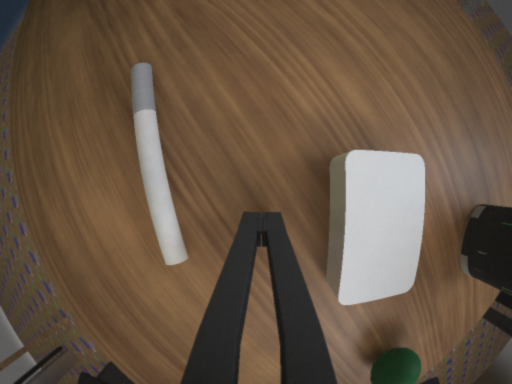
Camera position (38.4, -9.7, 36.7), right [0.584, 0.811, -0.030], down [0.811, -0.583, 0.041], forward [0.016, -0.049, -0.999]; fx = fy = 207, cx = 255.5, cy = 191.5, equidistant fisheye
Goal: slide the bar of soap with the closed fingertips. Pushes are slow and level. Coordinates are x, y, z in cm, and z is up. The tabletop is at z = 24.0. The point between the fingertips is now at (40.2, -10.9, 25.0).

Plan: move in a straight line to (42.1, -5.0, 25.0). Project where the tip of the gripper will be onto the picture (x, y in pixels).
(358, 187)

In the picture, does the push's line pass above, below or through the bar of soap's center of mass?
Above it

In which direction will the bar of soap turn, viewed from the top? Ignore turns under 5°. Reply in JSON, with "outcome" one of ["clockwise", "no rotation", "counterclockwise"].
{"outcome": "clockwise"}
